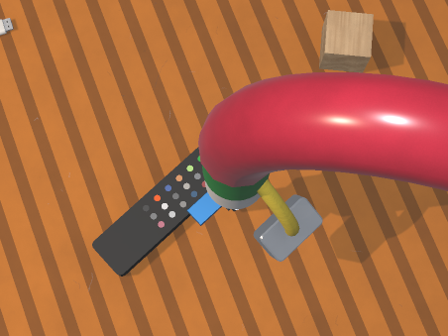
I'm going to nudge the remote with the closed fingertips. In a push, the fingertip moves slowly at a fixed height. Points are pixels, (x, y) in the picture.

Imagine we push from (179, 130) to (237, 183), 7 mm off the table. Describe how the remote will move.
It slides, and turns clockwise by about 30° (seen from above).
